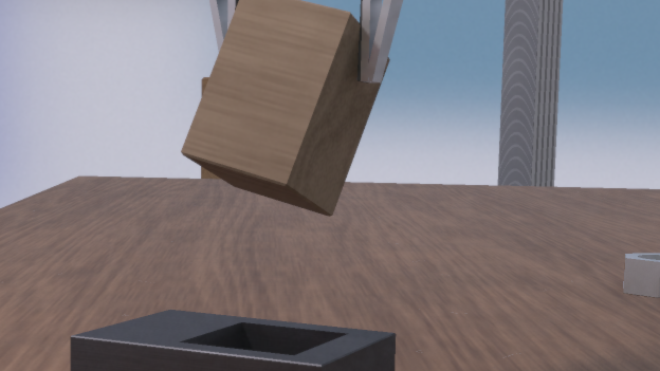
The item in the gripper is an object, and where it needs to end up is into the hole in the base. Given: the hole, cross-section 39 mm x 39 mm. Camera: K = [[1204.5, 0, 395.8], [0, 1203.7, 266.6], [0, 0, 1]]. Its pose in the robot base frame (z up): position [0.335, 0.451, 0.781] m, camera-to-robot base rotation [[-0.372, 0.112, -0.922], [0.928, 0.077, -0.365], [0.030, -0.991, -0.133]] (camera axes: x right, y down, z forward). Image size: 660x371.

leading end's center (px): [257, 186]
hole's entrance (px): [266, 337]
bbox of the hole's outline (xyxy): [178, 322, 348, 355]
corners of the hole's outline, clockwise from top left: [178, 342], [241, 322], [348, 333], [294, 355]
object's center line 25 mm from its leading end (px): [286, 112]
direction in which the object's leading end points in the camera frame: [-0.34, 0.94, -0.10]
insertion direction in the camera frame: [-0.03, 0.99, 0.13]
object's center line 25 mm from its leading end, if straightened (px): [259, 105]
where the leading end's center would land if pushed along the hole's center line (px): [255, 335]
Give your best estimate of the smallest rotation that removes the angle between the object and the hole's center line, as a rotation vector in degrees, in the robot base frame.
[12, 19, 0]
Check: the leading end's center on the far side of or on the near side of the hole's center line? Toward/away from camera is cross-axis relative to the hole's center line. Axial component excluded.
far side
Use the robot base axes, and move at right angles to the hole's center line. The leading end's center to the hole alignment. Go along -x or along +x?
+x
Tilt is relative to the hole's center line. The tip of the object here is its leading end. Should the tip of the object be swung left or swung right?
It should be swung right.
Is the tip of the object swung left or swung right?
It's swung left.
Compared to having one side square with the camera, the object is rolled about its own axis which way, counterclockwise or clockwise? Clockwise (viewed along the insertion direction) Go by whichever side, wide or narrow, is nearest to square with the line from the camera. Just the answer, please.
clockwise
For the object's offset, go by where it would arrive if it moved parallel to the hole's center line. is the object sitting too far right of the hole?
no
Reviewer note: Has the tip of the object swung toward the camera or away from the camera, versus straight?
The tip has swung 11° toward the camera.
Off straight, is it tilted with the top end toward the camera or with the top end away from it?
Top away
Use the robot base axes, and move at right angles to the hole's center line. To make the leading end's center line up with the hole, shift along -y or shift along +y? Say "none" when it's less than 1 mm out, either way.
+y
